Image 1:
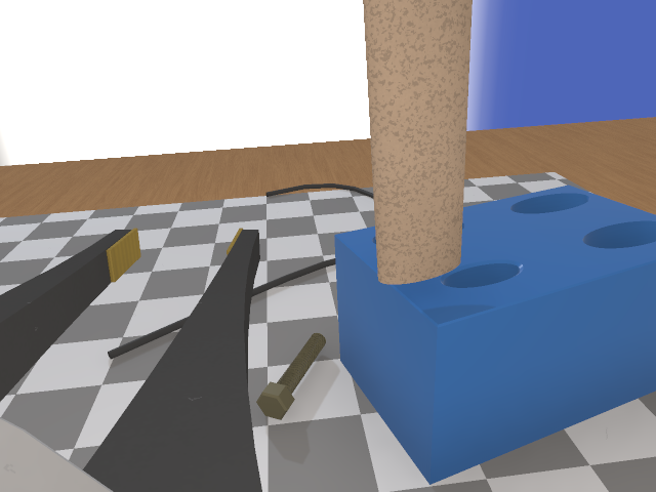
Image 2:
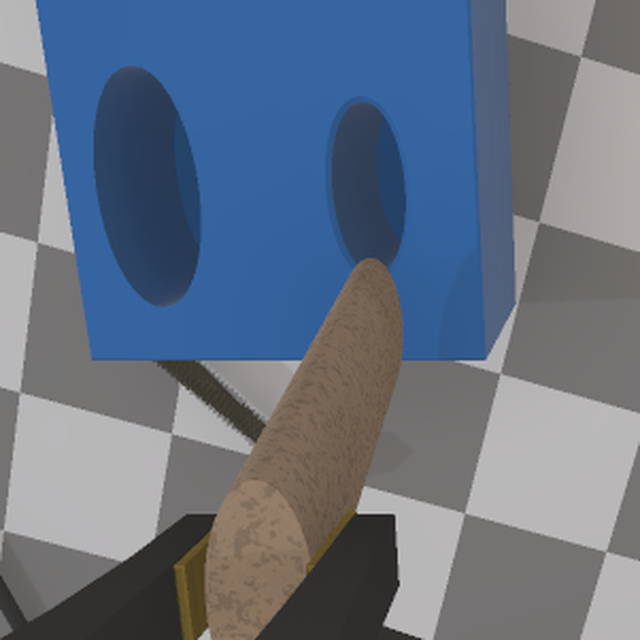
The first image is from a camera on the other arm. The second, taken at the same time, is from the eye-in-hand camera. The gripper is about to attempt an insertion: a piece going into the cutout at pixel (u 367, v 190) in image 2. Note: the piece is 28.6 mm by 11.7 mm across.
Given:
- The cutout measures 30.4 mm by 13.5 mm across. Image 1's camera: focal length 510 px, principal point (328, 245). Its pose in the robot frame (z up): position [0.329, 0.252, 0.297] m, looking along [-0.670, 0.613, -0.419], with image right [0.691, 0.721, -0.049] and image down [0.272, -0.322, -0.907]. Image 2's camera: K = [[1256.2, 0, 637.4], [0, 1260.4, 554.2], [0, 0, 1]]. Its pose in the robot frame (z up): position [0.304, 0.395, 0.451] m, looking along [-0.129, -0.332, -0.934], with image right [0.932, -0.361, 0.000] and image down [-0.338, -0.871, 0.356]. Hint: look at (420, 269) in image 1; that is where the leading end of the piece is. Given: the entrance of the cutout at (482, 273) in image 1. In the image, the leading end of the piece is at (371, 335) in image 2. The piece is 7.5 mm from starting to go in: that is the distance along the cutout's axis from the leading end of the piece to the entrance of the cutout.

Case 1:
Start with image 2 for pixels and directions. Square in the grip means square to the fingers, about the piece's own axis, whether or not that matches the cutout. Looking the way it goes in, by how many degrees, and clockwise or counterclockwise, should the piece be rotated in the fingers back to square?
It should be rotated 5° counterclockwise back to square.
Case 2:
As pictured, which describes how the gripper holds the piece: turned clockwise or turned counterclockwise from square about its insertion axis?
It's held turned clockwise from square.
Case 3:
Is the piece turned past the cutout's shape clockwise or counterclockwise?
clockwise
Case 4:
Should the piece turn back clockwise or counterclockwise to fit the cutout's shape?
counterclockwise
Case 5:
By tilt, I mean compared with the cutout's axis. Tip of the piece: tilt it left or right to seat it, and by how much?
Right by 4°
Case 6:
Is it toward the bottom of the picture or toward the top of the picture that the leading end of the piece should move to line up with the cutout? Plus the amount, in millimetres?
Up, 25.2 mm
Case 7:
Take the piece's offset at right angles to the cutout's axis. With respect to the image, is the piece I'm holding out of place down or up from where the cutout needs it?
down
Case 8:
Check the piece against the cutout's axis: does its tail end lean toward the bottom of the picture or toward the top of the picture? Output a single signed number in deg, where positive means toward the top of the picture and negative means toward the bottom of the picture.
-5
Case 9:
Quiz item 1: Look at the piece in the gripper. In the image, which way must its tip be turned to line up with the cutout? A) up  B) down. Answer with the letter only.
B
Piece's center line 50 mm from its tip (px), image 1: (419, 116)
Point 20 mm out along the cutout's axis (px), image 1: (487, 218)
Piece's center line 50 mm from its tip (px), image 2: (332, 428)
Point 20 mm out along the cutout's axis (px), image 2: (343, 200)
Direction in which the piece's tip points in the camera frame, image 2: [-0.08, -0.43, 0.90]
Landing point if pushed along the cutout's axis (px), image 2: (379, 327)
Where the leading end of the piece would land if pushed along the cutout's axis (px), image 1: (419, 290)
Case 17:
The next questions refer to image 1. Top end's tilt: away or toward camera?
toward
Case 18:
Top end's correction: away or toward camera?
away
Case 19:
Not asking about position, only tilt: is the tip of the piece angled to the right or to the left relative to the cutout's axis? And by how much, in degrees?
Right, 1 deg
